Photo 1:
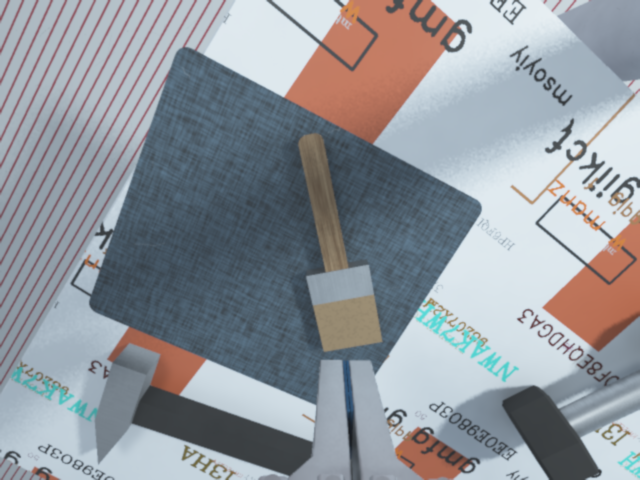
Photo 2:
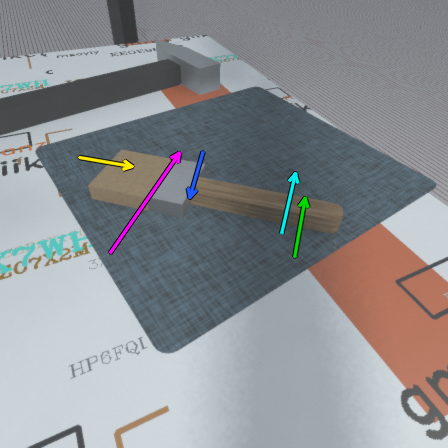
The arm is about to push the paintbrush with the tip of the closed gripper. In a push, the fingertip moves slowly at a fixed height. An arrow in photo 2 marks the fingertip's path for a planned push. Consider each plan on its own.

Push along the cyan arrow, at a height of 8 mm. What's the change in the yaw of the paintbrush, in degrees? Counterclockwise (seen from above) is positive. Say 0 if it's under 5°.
33

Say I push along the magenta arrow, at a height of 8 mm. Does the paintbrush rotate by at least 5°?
Yes.
